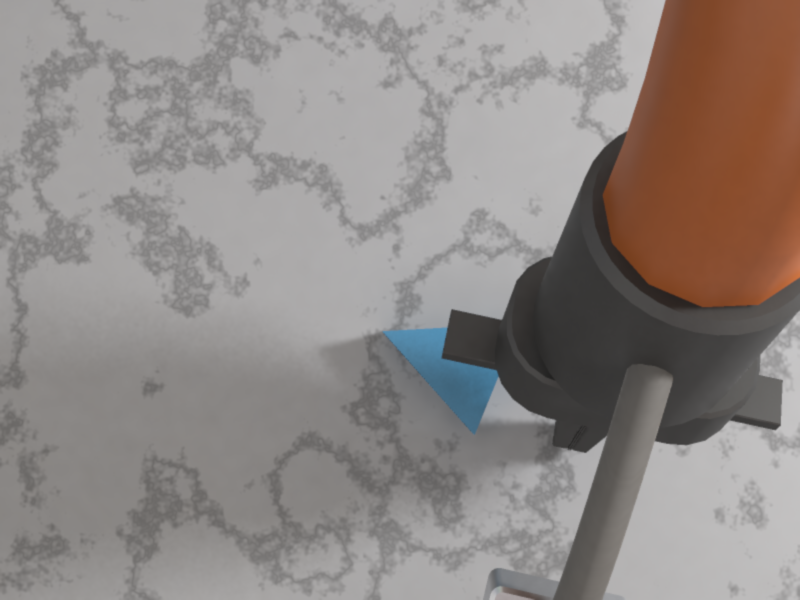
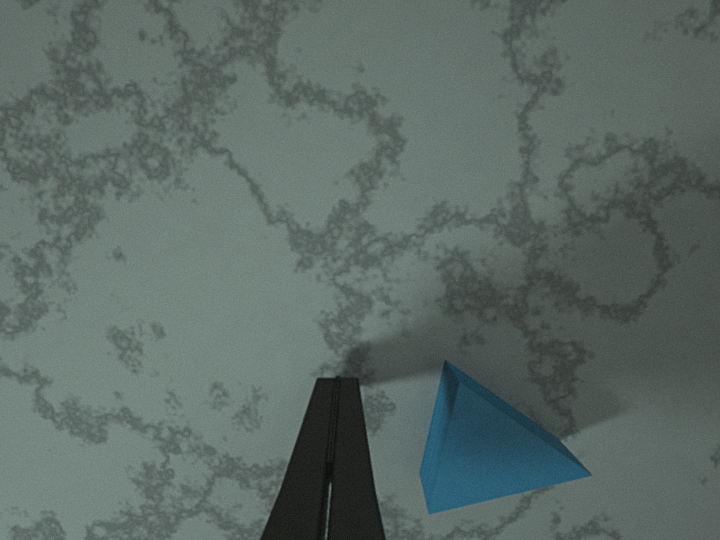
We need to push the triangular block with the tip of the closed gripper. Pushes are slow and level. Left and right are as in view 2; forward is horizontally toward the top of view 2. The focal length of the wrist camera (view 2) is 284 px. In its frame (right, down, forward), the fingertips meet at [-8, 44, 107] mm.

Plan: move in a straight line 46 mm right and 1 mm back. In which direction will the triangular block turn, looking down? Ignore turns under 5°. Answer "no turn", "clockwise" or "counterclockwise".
clockwise
